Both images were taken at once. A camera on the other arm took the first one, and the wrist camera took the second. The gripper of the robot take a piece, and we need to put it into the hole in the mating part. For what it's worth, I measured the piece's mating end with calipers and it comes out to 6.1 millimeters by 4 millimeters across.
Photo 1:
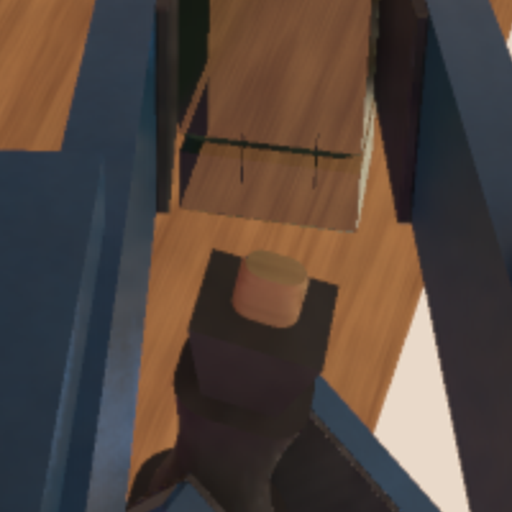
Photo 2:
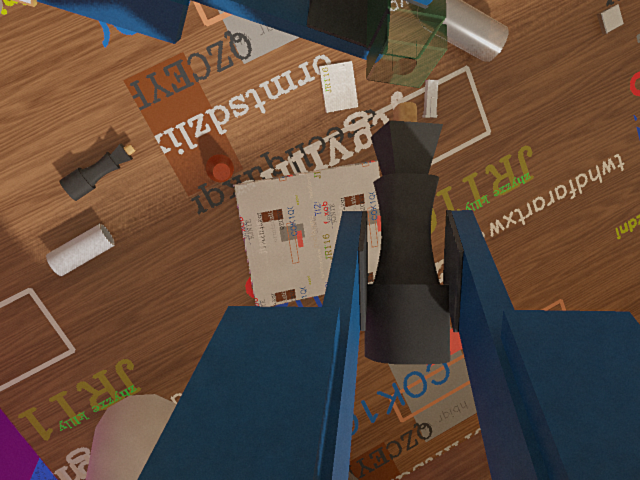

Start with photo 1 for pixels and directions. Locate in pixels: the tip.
[276, 267]

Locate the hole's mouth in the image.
[278, 181]

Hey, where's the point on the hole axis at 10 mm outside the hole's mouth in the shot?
[275, 274]

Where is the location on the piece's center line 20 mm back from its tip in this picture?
[235, 414]

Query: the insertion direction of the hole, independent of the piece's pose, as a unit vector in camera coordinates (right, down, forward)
[-0.05, -0.89, -0.46]

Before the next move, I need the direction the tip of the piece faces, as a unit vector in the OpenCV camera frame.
[0.10, -0.82, -0.56]

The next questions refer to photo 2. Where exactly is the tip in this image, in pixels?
[405, 106]

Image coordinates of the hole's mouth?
[404, 66]

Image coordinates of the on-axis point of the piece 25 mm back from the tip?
[405, 229]

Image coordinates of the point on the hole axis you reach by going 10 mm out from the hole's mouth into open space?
[404, 109]

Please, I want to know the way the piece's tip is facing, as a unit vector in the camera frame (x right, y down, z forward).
[0.01, -1.00, 0.08]

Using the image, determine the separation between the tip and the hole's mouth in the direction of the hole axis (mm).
9.3

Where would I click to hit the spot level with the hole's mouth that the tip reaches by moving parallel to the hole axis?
[404, 66]

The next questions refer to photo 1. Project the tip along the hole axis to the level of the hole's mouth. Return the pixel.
[278, 181]

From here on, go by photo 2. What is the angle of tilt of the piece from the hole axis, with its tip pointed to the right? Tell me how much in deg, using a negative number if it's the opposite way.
0.0

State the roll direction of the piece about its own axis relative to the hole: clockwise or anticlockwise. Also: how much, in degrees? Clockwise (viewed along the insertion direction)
0.0°

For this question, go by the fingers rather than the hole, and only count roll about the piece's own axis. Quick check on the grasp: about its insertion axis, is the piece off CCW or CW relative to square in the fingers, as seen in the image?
CW

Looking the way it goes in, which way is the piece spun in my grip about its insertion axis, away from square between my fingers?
Clockwise

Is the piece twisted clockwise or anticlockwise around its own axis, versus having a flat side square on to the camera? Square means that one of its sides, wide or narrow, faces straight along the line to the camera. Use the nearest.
clockwise

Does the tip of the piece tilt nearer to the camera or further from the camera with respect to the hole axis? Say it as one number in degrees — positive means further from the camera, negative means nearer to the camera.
-11.4

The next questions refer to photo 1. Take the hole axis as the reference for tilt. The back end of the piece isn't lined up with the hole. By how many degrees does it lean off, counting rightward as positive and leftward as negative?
-10.0°
